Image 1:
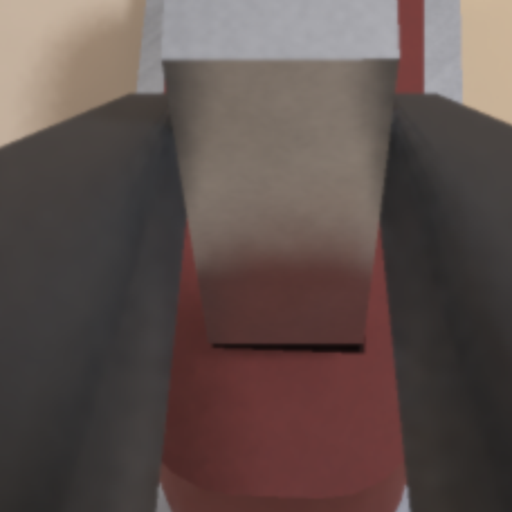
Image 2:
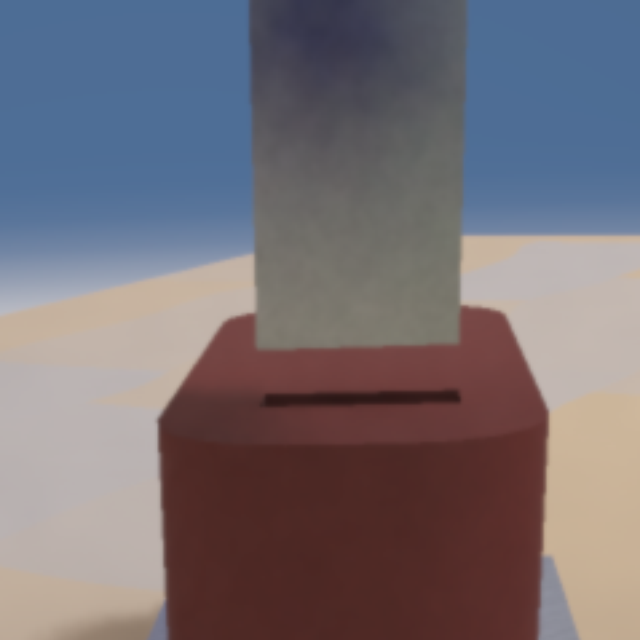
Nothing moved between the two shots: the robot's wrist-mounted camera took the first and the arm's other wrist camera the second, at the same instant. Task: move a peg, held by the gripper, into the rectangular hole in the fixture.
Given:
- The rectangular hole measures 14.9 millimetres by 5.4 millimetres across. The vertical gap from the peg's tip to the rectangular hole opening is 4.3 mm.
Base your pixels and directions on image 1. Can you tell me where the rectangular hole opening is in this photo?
(289, 324)
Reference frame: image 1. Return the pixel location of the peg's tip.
(285, 317)
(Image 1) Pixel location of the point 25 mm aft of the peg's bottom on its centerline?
(283, 207)
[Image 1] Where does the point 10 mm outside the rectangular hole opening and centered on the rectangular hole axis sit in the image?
(288, 287)
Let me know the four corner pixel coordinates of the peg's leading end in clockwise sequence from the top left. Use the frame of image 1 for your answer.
(209, 292), (361, 291), (363, 343), (208, 343)
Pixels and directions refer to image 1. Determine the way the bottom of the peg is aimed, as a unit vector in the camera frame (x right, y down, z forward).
[0.01, 0.47, 0.88]
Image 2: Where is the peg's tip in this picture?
(356, 341)
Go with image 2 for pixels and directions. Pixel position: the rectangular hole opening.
(360, 398)
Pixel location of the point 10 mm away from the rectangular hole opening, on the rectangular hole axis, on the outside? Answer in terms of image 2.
(360, 260)
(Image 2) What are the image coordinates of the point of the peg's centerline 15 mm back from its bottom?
(356, 123)
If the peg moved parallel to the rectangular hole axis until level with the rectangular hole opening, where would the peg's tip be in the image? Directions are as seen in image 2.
(356, 400)
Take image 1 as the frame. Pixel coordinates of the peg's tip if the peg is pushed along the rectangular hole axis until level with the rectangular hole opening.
(286, 332)
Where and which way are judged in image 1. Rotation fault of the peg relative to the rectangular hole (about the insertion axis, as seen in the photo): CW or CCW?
CCW
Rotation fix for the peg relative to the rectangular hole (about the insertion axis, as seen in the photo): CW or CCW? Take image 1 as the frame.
CW
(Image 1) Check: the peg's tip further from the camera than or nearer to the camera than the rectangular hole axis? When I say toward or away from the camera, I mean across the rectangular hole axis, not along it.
Nearer
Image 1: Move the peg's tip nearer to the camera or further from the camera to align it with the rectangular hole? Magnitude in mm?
1 mm further
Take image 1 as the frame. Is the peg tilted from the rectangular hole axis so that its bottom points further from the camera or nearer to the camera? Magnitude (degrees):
0.0 deg
